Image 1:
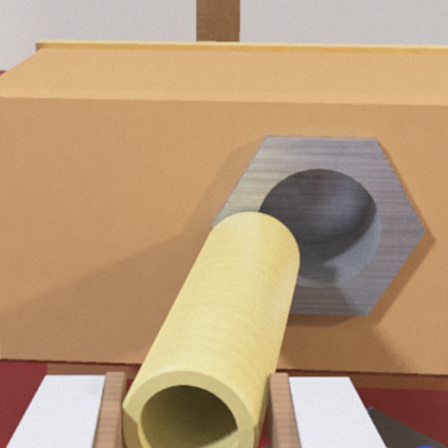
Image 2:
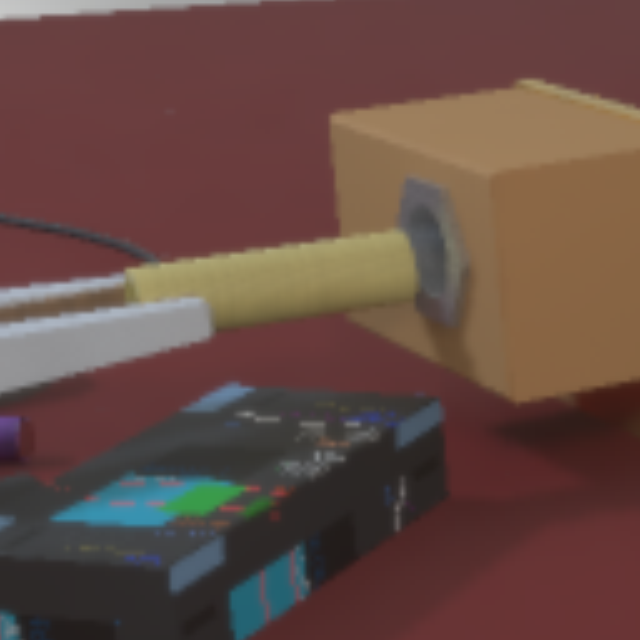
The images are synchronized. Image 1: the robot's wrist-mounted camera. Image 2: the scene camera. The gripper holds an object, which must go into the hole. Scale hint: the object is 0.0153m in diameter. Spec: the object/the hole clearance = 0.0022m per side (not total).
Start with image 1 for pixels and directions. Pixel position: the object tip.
[251, 257]
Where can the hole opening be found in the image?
[318, 229]
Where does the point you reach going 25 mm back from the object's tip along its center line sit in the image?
[229, 318]
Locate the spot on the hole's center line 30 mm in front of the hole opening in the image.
[327, 299]
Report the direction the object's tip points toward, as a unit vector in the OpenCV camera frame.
[0.17, -0.27, 0.95]
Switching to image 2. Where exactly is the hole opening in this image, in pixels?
[427, 251]
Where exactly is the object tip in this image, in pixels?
[405, 266]
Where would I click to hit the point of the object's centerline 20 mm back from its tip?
[311, 280]
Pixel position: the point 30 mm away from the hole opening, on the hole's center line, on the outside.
[289, 275]
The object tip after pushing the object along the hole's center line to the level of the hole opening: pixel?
[409, 265]
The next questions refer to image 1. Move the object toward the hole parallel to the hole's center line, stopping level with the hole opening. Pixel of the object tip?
[251, 256]
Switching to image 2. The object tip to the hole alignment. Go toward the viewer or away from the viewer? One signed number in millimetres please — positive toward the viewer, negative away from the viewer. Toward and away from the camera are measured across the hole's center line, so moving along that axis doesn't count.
11.2
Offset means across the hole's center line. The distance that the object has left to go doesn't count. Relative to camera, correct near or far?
Near
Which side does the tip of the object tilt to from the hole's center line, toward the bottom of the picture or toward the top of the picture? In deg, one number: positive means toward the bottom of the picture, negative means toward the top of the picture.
1
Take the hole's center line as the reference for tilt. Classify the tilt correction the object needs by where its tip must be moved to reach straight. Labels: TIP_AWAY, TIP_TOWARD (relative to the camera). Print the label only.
TIP_AWAY
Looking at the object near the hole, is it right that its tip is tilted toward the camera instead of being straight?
Yes
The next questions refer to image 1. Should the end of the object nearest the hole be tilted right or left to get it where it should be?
left
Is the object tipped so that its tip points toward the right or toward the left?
Its tip points toward the right.
